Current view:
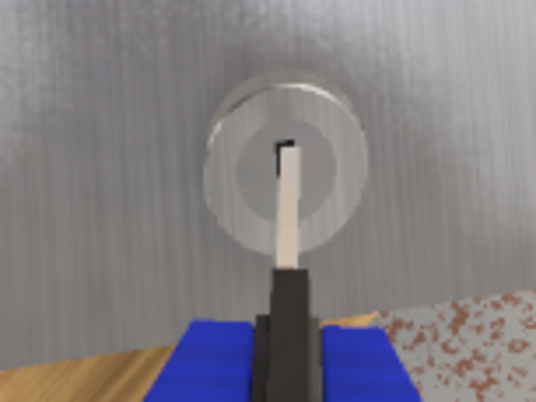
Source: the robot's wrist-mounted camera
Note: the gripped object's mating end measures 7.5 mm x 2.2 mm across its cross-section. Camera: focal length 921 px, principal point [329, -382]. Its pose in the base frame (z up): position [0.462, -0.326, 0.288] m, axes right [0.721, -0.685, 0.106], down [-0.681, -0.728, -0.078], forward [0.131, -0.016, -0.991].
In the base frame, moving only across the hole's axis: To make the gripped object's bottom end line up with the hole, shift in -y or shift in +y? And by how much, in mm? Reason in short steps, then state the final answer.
Move right ≈ -0.6 mm, along [0.81, -0.59, 0.00]
Move away from the camera ≈ 5.4 mm, along [-0.59, -0.81, 0.00]
y: -0.6 × -0.59 + 5.4 × -0.81 = -4.0 mm
=> -y, 4.0 mm
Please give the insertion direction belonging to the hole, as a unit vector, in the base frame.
[0.00, 0.00, -1.00]
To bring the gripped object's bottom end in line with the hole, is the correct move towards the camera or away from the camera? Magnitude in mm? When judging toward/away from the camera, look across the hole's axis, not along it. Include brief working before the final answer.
Tip at [289, 155], hole at [286, 170]
Gap along the axis ≈ 7.3 mm
Pushed straight in, it lands at [286, 128]
Its miss has a component of 41.2 px towards the camera
Scale that way ≈ 7.64 px/mm
Offset = 41.2 / 7.64 = 5.4 mm
=> Away, 5.4 mm
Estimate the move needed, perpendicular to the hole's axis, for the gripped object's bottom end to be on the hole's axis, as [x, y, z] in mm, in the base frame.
[-3.7, -4.0, 0.0]
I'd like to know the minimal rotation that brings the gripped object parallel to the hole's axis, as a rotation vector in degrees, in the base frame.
[0, 6, 0]
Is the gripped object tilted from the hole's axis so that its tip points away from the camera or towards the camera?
Towards
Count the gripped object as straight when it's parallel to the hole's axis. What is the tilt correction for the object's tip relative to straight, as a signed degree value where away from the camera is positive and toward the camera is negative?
+4°
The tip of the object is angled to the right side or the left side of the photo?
It is angled to the right side.
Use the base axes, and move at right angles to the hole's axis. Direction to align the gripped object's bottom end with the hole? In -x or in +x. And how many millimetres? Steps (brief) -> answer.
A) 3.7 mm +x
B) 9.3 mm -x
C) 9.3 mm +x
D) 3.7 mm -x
Move right ≈ -0.6 mm, along [0.81, -0.59, 0.00]
Move away from the camera ≈ 5.4 mm, along [-0.59, -0.81, 0.00]
x: -0.6 × 0.81 + 5.4 × -0.59 = -3.7 mm
=> D
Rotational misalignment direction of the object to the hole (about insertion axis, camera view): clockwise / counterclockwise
clockwise
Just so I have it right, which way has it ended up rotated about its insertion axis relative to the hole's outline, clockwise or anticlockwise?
Clockwise
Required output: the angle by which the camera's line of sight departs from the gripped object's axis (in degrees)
30 degrees
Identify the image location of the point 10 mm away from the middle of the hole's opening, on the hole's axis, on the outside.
[291, 212]
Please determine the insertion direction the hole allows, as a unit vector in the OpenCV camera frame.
[-0.11, 0.08, 0.99]
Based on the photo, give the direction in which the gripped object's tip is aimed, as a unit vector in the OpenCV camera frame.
[-0.03, 0.01, 1.00]
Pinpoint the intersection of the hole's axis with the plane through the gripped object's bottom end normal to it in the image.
[289, 200]
